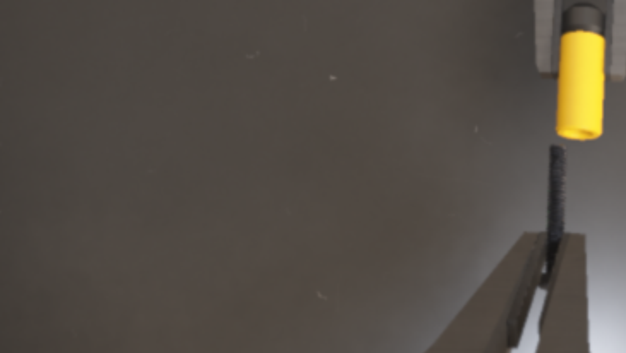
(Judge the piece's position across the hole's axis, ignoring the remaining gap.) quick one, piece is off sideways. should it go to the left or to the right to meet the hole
to the right
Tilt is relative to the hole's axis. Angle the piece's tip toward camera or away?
toward
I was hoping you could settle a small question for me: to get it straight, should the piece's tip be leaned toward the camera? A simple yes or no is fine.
Yes
